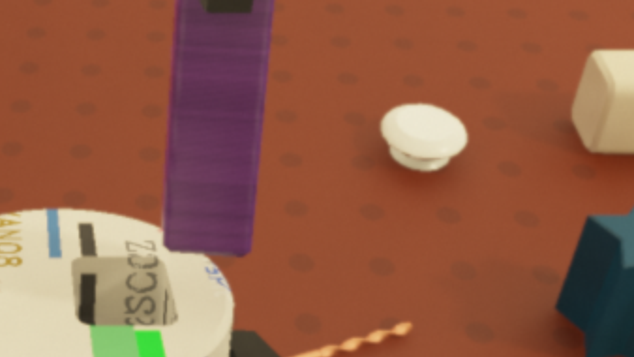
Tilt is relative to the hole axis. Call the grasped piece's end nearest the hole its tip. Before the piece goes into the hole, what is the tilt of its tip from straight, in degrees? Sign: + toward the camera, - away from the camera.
+4°
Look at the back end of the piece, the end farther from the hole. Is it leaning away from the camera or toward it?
Away
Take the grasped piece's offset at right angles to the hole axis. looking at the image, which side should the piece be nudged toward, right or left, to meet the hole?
left
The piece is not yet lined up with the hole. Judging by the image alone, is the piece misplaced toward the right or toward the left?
Toward the right
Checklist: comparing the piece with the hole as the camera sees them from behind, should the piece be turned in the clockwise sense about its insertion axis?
No
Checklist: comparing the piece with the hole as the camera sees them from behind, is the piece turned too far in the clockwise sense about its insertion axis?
Yes
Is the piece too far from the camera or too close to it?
Too far from the camera, by 2 mm.
